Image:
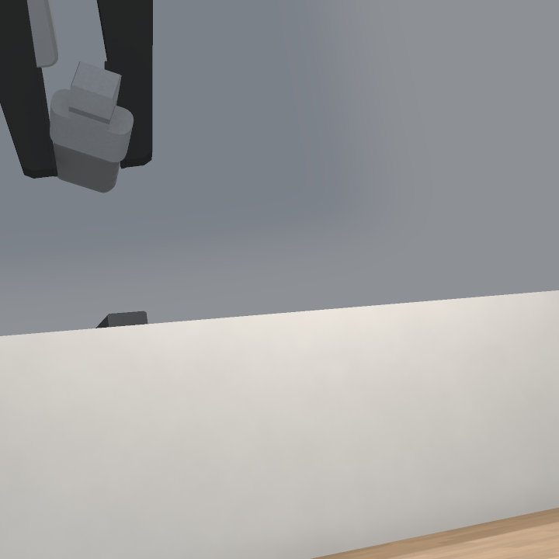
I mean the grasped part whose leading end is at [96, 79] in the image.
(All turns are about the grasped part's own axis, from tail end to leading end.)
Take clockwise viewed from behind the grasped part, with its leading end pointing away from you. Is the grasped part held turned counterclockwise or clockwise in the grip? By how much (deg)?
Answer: counterclockwise, 25°

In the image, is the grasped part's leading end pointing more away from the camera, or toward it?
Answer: toward

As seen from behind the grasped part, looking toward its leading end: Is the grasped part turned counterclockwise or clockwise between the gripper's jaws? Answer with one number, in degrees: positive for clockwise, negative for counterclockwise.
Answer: -25
